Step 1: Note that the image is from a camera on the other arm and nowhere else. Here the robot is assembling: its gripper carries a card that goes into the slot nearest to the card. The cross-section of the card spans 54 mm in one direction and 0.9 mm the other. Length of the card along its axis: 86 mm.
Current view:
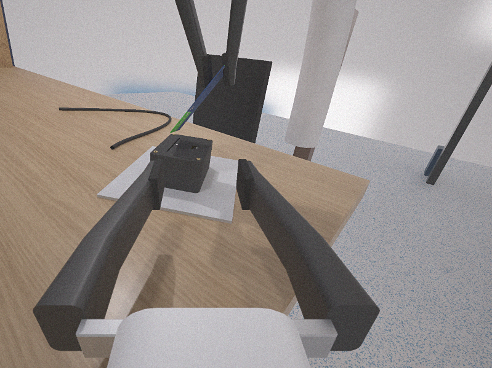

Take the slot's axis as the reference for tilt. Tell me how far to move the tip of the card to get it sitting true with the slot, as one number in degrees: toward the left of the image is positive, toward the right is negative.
-34°
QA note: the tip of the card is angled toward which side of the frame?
Left
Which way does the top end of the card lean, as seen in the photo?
Right
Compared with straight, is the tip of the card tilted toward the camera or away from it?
The tip is tilted 4° toward the camera.
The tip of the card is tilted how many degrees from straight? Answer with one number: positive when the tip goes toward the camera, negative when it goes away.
+4°
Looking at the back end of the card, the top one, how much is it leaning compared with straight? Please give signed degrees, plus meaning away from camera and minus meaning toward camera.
+4°
